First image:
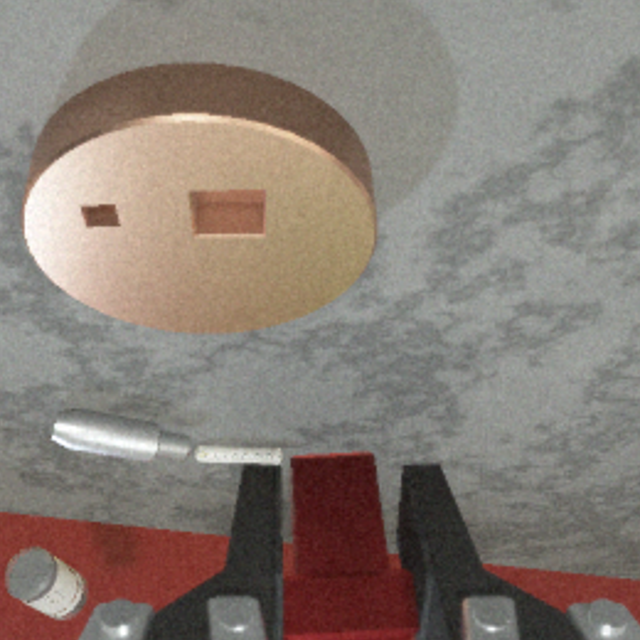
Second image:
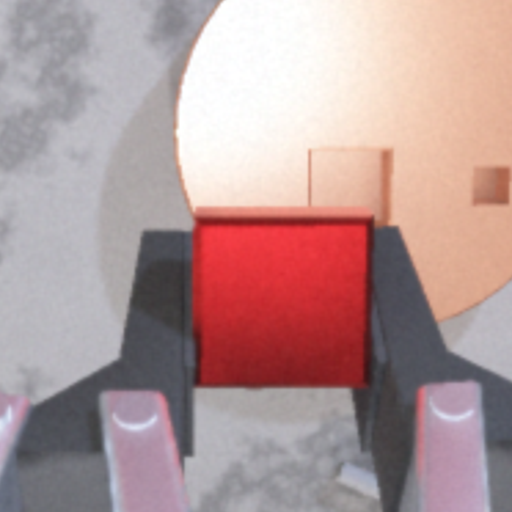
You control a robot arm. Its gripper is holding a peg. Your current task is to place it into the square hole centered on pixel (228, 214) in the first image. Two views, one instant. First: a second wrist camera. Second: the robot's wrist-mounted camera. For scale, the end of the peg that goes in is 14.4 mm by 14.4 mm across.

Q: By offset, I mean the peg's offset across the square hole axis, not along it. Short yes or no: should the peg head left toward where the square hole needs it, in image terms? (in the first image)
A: Yes
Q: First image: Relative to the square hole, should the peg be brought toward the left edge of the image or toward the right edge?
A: It should be brought toward the left edge.
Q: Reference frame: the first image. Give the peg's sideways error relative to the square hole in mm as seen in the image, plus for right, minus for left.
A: +19 mm
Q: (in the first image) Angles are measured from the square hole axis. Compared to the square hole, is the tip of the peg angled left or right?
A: Left.
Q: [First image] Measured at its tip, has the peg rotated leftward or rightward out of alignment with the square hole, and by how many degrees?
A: Leftward, 3°
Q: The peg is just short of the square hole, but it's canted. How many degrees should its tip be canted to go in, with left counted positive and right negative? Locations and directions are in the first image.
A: -3°
